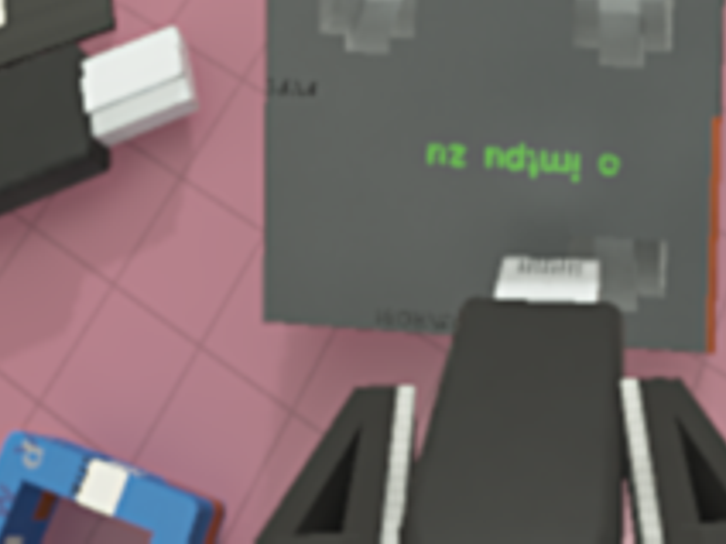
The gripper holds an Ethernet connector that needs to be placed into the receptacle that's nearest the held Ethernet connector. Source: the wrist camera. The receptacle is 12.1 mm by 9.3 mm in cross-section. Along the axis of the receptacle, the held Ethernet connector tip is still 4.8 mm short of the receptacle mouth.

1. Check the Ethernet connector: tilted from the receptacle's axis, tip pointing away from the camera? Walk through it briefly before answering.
Tip at [552, 287]
30 mm back along its center line: [530, 439]
If it were straight, that would be at [541, 495]
The difference has a component of 51.1 px toward the camera
At about 9.81 px/mm, that's 51.1 / 9.81 = 5.2 mm
Its back end leans asin(5.2 / 30) = 10° that way, so its tip points away from the camera
Answer: yes
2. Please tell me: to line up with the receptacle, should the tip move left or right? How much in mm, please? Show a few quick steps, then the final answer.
Tip at [552, 287], receptacle at [616, 266]
Gap along the axis ≈ 4.8 mm
Pushed straight in, it lands at [553, 262]
Its miss has a component of 63.3 px left
Scale that way ≈ 7.93 px/mm
Offset = 63.3 / 7.93 = 8.0 mm
Answer: right, 8.0 mm
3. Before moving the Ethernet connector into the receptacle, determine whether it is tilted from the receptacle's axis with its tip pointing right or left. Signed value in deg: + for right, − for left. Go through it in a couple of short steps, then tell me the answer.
Tip at [552, 287]
30 mm back along its center line: [530, 439]
If it were straight, that would be at [541, 495]
The difference has a component of 12.3 px left
At about 10.2 px/mm, that's 12.3 / 10.2 = 1.2 mm
Its back end leans asin(1.2 / 30) = 2° that way, so its tip points right
Answer: 2
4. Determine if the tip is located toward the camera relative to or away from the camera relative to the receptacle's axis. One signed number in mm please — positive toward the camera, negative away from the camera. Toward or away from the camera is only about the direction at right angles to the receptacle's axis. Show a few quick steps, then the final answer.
Tip at [552, 287], receptacle at [616, 266]
Gap along the axis ≈ 4.8 mm
Pushed straight in, it lands at [553, 262]
Its miss has a component of 0.8 px toward the camera
Scale that way ≈ 7.67 px/mm
Offset = 0.8 / 7.67 = 0.1 mm
Answer: 0.1
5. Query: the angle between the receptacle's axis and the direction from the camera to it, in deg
34 degrees
